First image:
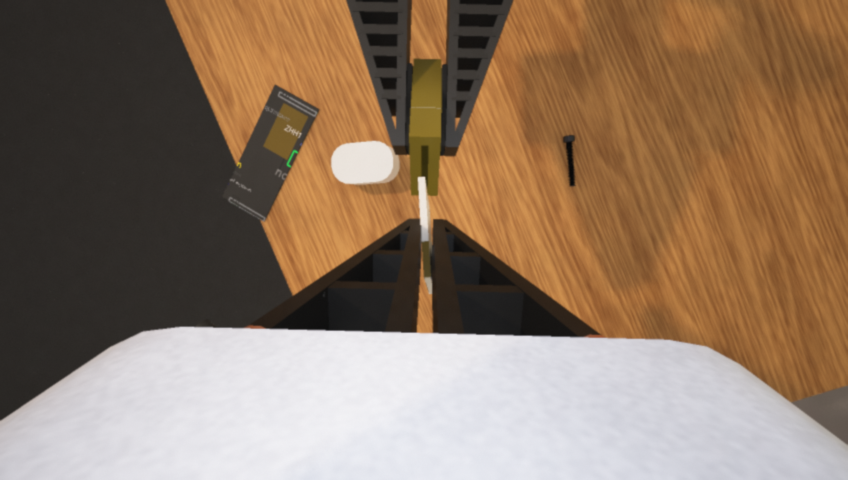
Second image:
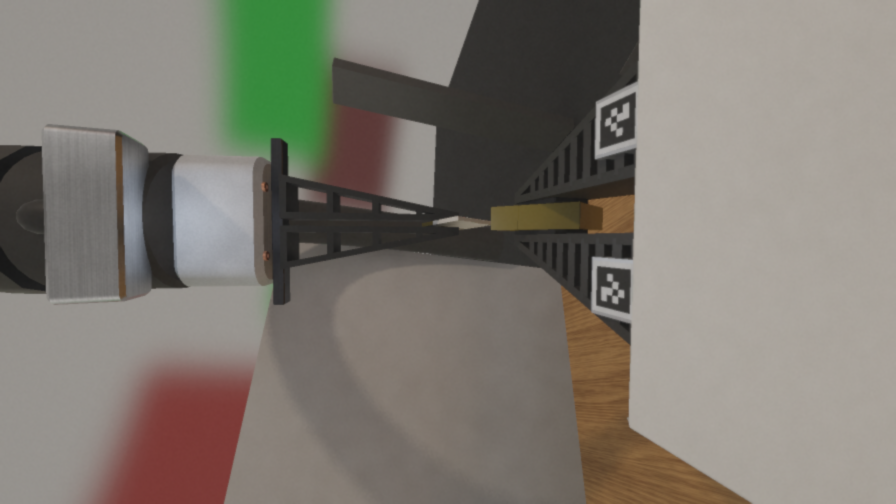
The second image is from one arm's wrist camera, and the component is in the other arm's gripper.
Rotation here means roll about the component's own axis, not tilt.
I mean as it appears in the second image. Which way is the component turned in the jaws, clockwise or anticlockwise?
Clockwise
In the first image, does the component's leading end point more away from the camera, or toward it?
Away
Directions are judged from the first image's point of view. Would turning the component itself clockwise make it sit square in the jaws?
Yes
